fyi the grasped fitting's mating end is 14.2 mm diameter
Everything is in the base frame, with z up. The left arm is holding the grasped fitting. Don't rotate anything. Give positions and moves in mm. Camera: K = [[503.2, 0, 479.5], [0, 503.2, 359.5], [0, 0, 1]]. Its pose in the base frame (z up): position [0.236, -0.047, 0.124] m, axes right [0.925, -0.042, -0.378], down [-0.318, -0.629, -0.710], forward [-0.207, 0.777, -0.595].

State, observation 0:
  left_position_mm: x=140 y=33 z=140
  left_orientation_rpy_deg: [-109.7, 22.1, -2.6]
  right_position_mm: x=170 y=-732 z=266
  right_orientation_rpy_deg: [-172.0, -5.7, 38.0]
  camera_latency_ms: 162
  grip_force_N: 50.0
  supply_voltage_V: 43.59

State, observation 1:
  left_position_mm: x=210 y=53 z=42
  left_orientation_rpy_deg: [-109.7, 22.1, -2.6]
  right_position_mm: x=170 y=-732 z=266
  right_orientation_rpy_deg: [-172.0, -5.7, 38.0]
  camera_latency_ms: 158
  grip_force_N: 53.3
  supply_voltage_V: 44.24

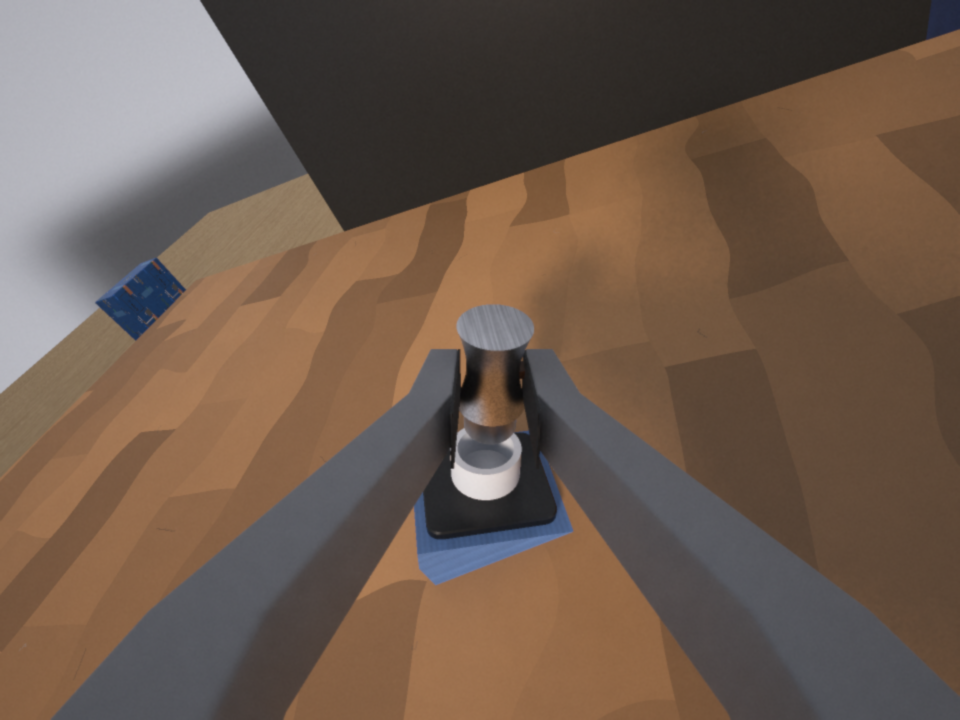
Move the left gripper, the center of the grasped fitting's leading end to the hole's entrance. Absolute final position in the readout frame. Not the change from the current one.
x=206 y=53 z=34
